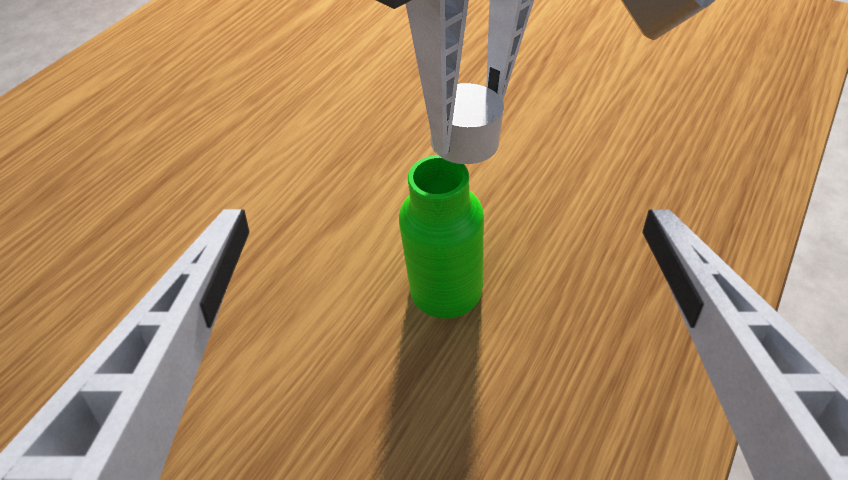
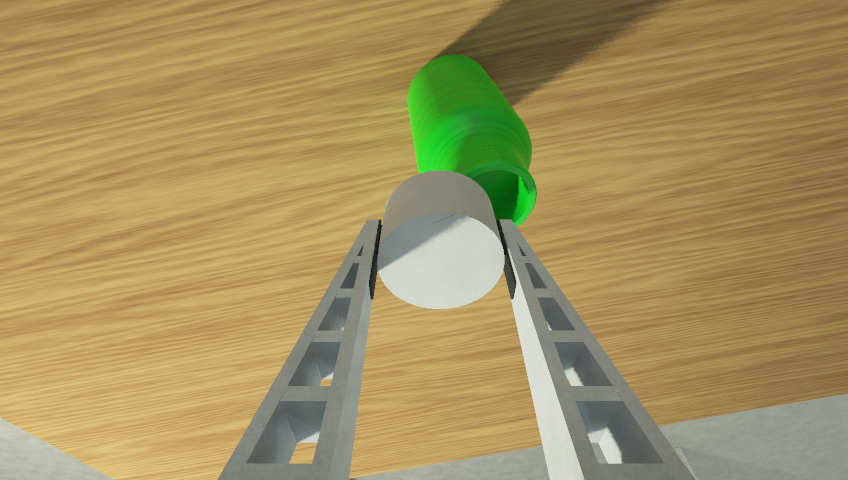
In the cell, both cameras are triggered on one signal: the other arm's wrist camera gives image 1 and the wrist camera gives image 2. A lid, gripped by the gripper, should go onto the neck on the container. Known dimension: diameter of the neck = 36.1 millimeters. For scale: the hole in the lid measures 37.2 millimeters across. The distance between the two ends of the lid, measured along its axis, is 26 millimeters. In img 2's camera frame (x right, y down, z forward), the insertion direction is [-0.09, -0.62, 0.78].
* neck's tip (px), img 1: [438, 175]
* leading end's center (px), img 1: [464, 141]
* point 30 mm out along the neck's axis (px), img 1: [435, 136]
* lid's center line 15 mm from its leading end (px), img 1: [466, 120]
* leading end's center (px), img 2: [438, 218]
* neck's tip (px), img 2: [492, 203]
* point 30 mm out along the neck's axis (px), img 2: [512, 252]
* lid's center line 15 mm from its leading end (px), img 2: [439, 243]
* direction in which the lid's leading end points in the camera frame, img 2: [0.00, -0.61, 0.80]
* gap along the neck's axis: 10.4 mm
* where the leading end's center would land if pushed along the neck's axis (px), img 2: [435, 203]
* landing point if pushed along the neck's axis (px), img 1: [464, 154]
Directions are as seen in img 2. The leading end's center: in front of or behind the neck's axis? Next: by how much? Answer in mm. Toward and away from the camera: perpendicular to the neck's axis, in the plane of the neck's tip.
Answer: in front, 8.2 mm
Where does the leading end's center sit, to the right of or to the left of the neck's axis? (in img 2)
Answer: left
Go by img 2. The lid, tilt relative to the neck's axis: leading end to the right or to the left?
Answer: right
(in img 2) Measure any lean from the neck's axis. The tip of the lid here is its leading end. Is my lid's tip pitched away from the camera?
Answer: Yes.
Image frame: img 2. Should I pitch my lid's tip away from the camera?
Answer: No.
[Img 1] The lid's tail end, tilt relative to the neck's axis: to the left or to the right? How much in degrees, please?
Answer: right, 5 degrees
